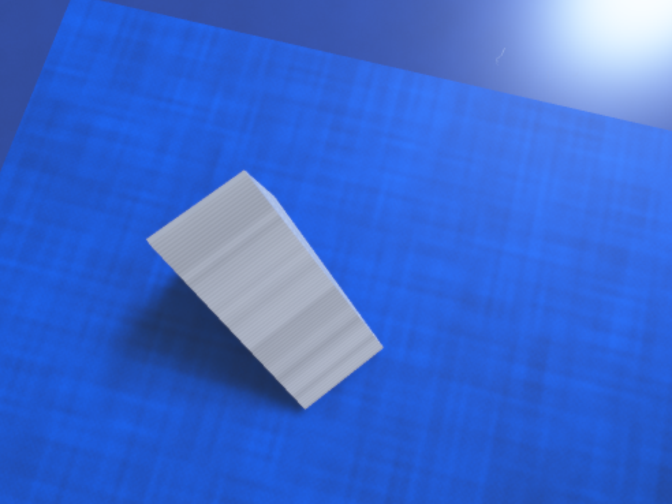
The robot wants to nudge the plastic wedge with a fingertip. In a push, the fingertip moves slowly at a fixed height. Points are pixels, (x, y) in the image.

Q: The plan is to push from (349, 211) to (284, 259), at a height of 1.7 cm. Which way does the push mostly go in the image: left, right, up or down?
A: left

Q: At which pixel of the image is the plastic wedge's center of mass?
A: (265, 274)

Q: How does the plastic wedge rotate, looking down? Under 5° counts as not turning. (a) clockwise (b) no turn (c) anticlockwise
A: b
